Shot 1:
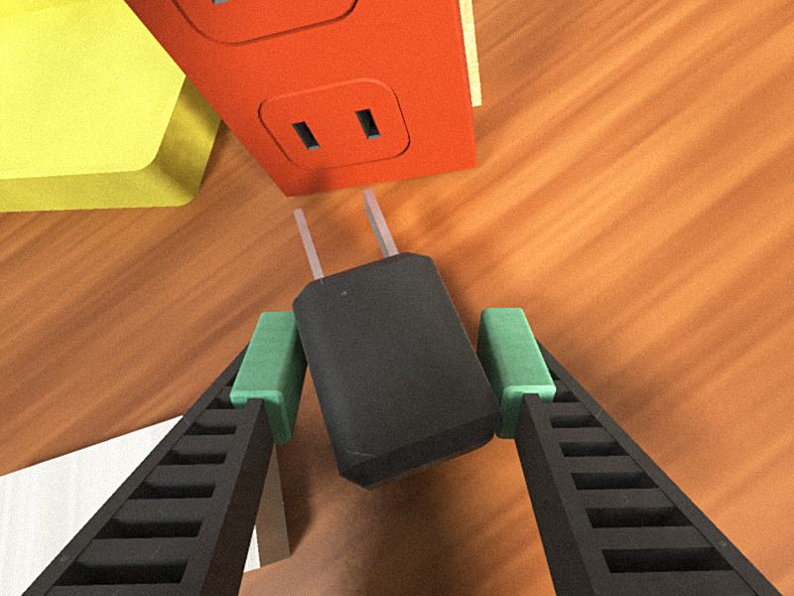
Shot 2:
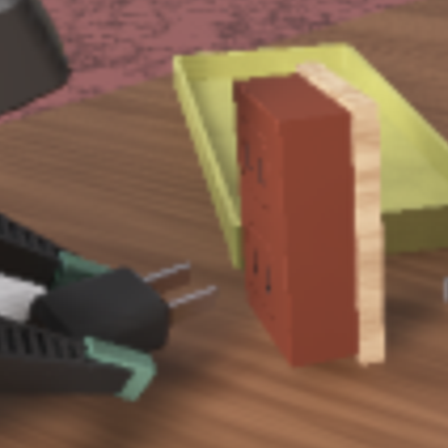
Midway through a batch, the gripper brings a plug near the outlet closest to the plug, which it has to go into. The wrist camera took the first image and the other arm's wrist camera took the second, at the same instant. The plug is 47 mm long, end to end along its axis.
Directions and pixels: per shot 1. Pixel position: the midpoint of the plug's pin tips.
(334, 208)
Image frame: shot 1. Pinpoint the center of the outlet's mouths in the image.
(337, 130)
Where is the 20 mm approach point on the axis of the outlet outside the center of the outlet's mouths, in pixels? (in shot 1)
(331, 220)
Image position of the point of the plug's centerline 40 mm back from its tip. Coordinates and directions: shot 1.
(412, 420)
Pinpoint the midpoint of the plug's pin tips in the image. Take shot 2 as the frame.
(202, 284)
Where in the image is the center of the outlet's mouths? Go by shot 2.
(261, 270)
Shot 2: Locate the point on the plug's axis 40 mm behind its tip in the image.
(69, 333)
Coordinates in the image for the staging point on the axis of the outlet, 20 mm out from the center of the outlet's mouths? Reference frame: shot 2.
(190, 282)
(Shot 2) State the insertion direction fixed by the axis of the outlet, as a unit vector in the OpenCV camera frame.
[0.92, -0.15, 0.36]
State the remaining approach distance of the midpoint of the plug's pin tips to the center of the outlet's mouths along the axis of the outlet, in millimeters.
17 mm
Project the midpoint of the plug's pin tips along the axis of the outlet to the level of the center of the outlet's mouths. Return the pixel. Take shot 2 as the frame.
(261, 274)
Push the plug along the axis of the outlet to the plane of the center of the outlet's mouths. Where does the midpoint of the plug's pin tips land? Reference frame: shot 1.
(338, 135)
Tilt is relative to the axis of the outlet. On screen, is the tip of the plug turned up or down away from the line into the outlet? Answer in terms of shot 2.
up
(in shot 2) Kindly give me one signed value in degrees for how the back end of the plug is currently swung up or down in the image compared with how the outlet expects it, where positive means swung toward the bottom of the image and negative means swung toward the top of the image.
+9°
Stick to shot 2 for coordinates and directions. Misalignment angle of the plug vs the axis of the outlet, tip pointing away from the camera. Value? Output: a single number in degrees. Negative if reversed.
18
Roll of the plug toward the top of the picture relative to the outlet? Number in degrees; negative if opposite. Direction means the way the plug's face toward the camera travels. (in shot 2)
-15
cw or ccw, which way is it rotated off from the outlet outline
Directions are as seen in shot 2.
cw
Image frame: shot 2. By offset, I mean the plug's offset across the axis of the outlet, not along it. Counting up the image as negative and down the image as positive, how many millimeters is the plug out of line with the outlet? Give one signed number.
+1 mm
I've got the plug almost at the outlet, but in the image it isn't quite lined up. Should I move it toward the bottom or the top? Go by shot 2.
top
